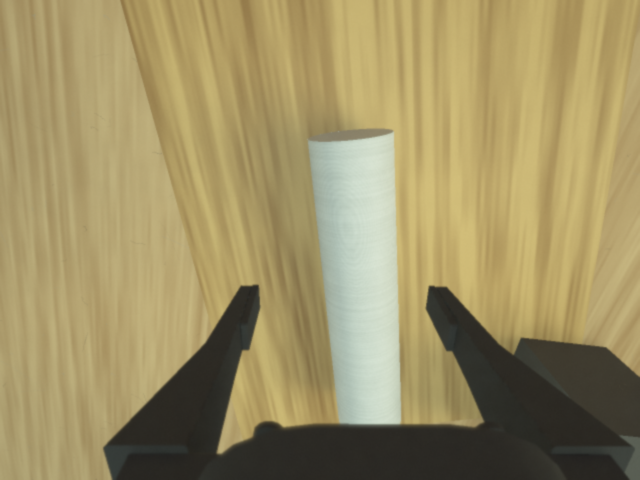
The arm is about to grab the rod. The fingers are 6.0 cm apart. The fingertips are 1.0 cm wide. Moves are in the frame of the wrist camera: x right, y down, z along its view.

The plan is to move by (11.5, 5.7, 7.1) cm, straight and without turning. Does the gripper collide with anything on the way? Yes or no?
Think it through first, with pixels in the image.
Path of the gripper's tip: (343, 296) to (543, 380)
Height above the table: 6.7 cm to 2.4 cm
After 11.7 cm, a finger hits the box at (626, 436).
Answer: Yes
